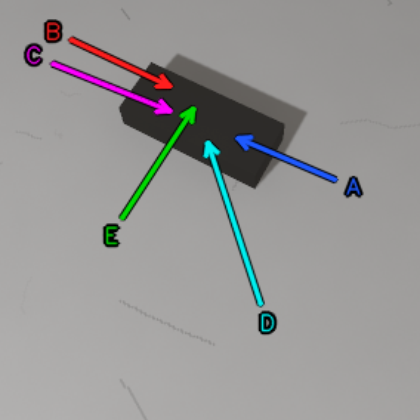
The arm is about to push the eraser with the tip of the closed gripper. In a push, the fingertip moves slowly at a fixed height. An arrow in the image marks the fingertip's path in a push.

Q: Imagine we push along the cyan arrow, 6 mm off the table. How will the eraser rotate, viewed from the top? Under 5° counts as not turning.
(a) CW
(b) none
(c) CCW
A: c
